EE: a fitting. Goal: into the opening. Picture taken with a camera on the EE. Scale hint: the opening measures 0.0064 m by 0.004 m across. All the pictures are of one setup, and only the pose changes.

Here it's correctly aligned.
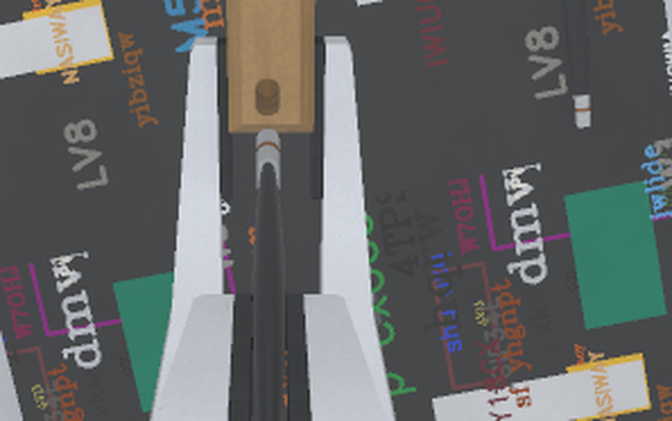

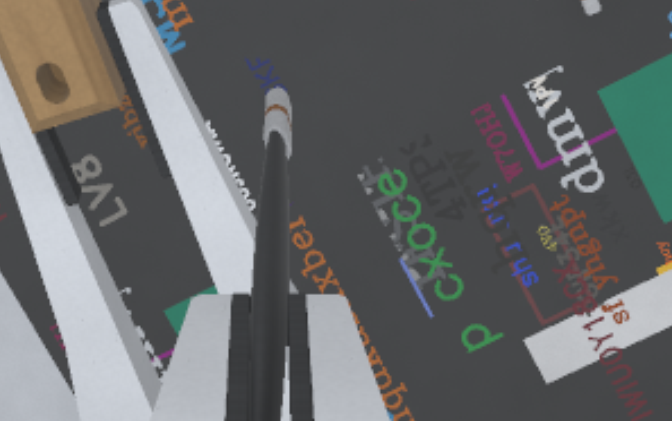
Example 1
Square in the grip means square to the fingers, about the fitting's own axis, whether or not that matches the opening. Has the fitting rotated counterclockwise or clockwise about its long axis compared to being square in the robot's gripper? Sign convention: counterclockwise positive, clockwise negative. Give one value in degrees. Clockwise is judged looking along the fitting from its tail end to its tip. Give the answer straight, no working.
13.8
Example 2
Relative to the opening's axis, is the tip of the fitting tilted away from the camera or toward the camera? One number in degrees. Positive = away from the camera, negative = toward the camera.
-8.9
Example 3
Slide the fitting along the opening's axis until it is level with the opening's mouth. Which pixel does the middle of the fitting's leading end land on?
[279, 97]

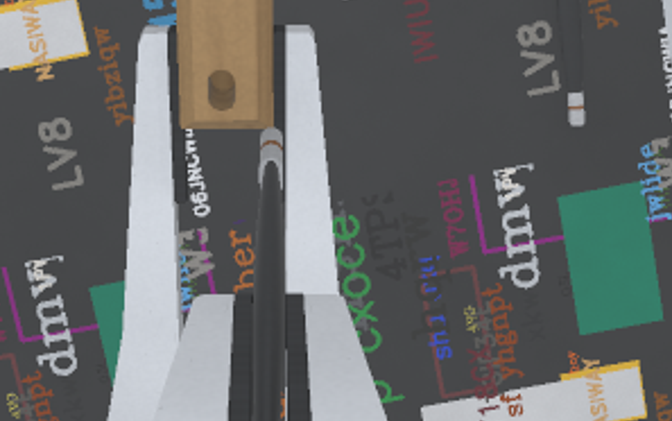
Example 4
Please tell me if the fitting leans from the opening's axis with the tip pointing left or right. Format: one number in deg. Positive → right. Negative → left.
0.6
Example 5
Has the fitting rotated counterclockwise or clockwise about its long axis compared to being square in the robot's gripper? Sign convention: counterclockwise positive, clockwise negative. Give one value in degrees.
0.0
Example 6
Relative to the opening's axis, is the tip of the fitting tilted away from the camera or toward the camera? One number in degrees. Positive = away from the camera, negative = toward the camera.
-0.3
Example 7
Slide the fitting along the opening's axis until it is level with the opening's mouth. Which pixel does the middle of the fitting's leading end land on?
[271, 133]

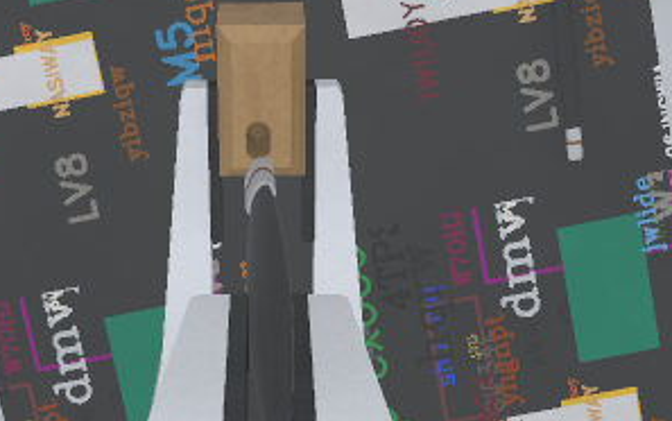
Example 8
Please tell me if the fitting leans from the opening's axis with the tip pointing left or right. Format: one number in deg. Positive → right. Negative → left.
-1.4
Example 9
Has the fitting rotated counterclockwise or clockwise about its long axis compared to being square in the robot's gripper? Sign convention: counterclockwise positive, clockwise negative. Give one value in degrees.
-24.7
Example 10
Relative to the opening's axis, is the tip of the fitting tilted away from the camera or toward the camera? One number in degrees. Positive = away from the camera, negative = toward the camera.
4.3
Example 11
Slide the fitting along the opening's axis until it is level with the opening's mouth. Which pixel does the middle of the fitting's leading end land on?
[258, 133]

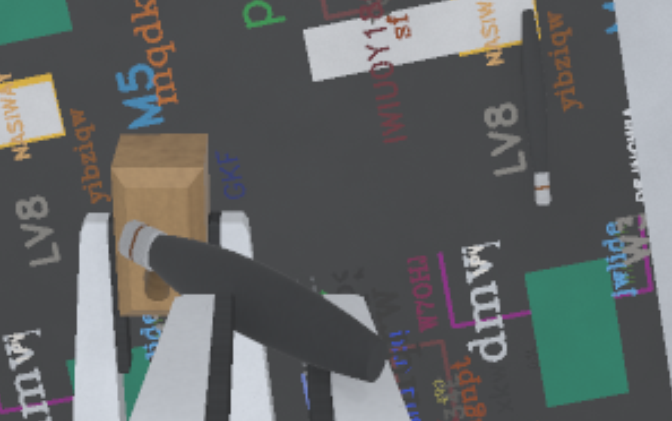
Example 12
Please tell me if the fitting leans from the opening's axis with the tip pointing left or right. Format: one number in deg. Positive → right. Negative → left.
-20.2
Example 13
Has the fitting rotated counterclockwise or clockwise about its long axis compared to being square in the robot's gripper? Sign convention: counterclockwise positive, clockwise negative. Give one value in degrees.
-19.5
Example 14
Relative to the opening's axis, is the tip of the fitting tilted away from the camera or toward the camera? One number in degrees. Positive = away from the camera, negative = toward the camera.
22.0
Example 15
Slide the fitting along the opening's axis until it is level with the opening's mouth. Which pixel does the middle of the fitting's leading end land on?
[133, 217]

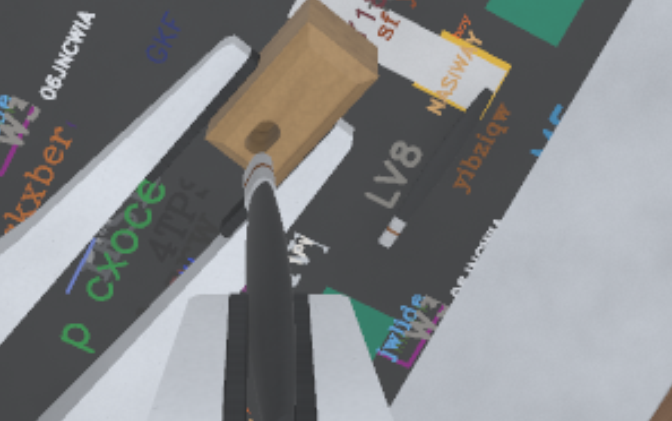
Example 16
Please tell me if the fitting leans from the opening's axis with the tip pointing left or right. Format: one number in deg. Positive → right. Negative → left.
-4.8
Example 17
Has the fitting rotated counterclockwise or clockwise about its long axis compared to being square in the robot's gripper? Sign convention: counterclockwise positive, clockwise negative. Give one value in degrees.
-28.2
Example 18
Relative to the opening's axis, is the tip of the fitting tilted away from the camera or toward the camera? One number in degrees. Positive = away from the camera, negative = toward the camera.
7.9
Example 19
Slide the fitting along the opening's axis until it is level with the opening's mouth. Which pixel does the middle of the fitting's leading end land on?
[262, 137]

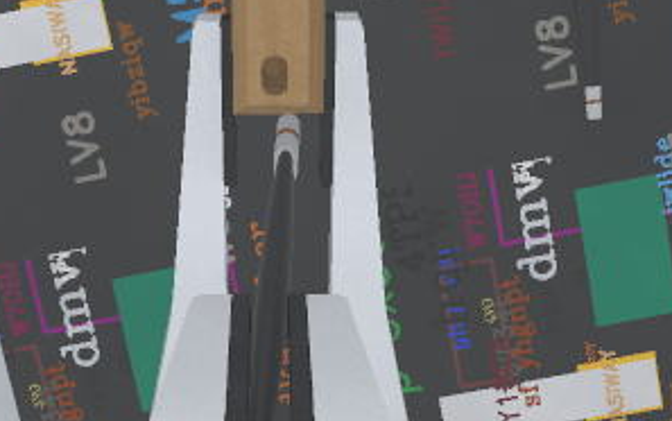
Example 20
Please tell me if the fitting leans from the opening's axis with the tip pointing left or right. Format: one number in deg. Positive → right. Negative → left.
3.5
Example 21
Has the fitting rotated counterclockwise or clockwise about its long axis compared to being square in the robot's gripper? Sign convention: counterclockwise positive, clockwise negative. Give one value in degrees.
0.1
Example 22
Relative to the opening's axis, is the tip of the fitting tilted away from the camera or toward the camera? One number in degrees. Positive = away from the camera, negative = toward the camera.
-3.0
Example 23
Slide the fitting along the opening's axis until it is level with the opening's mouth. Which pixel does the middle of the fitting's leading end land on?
[287, 104]

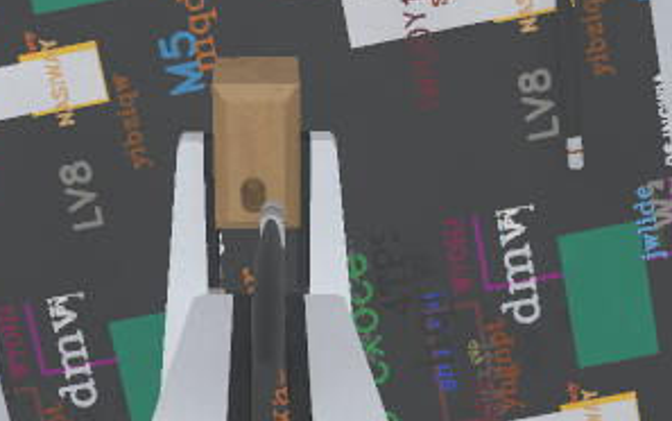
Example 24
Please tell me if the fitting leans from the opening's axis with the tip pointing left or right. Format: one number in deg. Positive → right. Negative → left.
1.0
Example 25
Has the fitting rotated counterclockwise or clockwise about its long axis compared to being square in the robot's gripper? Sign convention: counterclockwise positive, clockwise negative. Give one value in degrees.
6.8
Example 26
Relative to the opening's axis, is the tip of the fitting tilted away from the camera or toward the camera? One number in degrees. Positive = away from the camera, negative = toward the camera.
14.4
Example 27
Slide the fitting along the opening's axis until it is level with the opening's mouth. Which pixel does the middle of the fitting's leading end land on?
[272, 171]
